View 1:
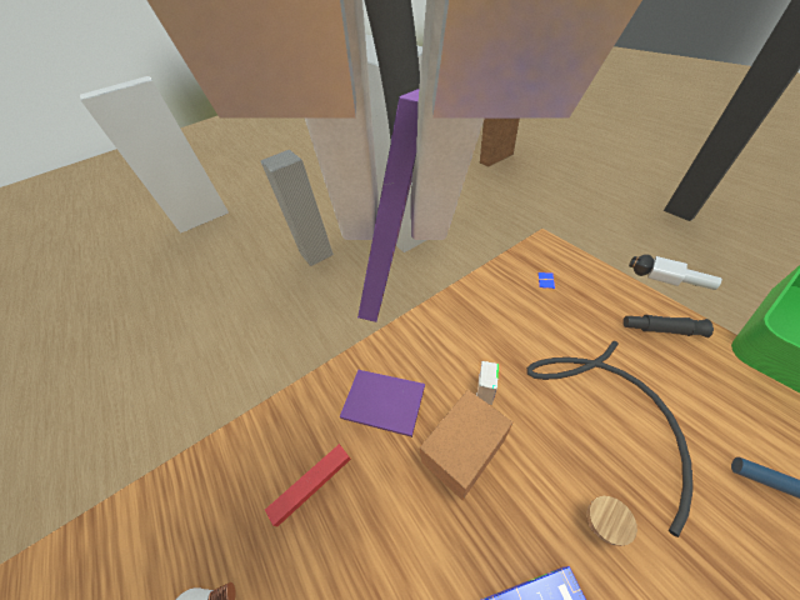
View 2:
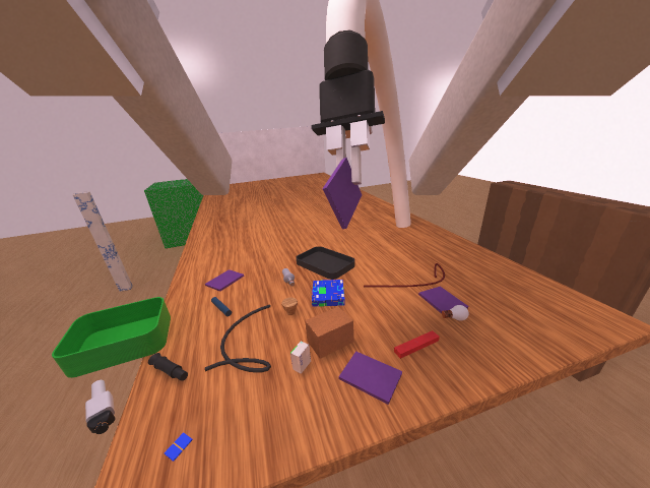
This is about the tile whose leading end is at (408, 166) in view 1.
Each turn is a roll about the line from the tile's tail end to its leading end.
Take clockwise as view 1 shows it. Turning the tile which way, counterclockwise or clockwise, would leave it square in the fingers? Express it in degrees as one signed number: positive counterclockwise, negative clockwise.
12
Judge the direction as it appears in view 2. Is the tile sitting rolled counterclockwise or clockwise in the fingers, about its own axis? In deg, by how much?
Counterclockwise, 12°
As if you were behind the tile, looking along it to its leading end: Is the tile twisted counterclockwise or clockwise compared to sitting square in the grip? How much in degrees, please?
Clockwise, 12°
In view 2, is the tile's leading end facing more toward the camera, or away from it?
Toward
